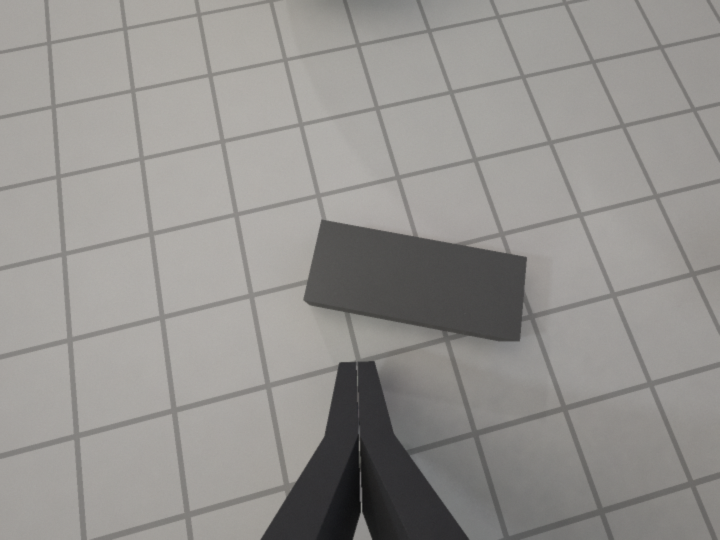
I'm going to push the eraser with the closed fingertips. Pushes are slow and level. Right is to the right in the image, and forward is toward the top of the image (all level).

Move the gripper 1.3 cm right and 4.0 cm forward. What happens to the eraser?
It slides, and turns clockwise by about 45° (seen from above).

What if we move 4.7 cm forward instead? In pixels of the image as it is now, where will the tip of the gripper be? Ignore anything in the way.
(358, 221)

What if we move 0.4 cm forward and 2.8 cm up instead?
(358, 396)

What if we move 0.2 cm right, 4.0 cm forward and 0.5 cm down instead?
(363, 249)
